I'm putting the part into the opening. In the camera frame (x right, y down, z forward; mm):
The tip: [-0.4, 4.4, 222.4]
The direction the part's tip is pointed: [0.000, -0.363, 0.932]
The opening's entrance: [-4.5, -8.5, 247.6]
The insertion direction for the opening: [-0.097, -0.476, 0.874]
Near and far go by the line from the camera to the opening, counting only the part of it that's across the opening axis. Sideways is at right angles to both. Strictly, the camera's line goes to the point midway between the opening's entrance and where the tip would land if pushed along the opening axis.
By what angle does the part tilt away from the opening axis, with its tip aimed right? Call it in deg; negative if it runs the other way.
+4
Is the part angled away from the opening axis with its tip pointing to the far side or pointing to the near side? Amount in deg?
Far side, 8 deg
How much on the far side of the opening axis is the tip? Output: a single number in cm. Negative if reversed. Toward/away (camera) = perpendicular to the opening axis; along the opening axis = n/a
-0.05
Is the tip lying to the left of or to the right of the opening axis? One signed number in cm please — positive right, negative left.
+0.14
